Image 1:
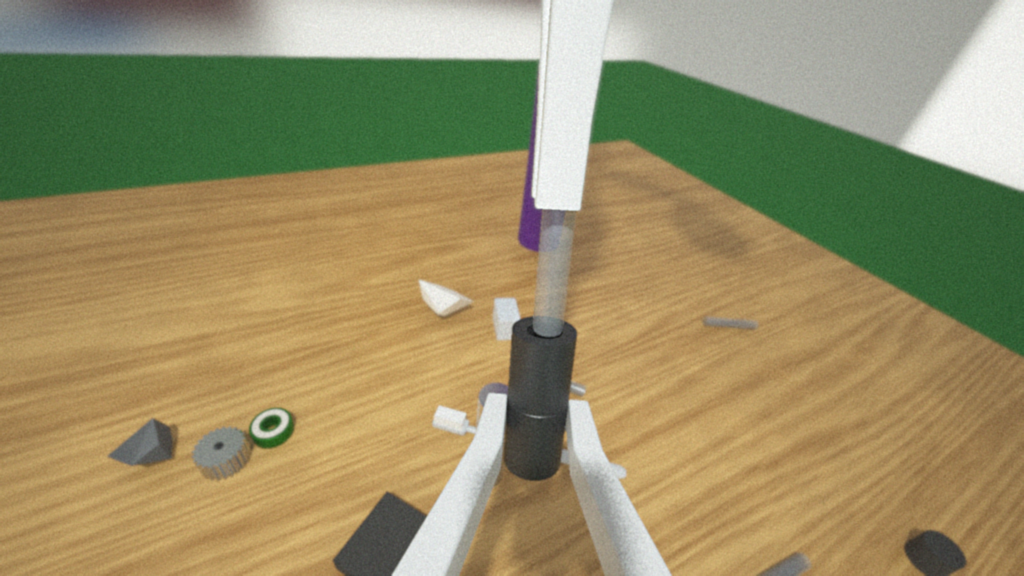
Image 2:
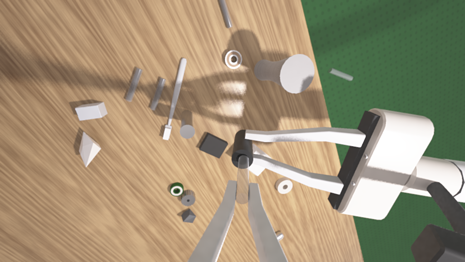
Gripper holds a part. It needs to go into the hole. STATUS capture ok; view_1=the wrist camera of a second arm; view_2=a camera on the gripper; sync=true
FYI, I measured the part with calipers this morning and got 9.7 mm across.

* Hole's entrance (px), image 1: x=544, y=329
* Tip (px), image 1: x=547, y=330
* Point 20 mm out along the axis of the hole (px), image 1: x=550, y=272
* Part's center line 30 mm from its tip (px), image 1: x=556, y=240
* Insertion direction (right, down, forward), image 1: [-0.06, 0.93, 0.37]
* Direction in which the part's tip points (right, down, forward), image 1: [-0.06, 0.93, 0.37]
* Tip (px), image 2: x=243, y=159
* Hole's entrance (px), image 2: x=242, y=159
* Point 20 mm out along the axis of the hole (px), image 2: x=241, y=170
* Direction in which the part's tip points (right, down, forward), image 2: [0.07, -0.36, 0.93]
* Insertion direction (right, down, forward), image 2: [0.07, -0.36, 0.93]
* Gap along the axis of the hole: 1 mm
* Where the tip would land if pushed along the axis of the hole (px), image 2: x=243, y=158
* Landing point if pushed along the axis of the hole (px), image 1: x=547, y=331
